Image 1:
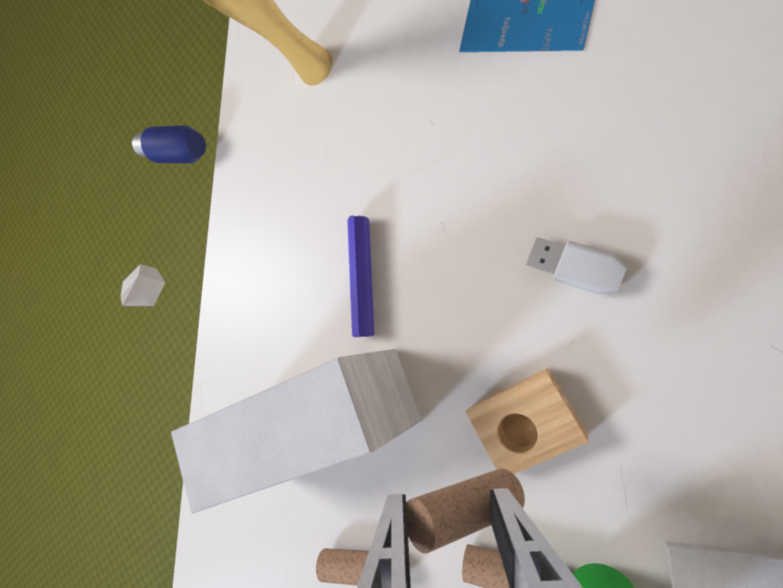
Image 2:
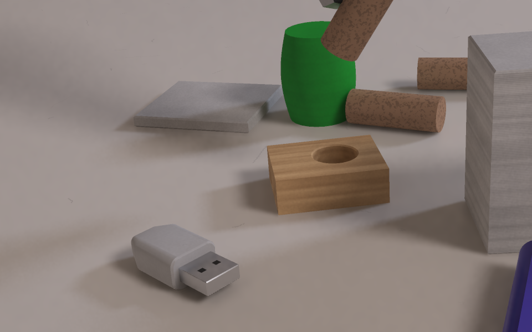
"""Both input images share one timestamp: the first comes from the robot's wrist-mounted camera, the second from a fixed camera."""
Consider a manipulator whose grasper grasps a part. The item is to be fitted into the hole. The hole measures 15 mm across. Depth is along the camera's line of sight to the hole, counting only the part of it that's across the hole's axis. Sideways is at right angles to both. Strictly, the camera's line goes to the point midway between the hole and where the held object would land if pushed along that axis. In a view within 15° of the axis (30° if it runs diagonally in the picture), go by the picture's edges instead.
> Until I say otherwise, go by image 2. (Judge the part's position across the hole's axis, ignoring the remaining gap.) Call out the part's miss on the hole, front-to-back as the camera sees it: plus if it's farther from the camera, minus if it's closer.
+10.1 mm
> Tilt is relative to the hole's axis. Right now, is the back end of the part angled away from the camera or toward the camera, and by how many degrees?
Toward the camera, 10 degrees
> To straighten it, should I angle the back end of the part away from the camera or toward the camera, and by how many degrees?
Away from the camera, 10 degrees
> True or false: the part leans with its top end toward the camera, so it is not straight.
True
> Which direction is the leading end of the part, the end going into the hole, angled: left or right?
left
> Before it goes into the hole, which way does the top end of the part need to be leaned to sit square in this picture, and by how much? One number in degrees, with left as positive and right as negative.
30°
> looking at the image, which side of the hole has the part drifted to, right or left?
right
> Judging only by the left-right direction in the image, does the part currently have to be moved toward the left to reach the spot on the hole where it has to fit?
Yes
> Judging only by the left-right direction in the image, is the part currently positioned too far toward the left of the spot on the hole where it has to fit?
No
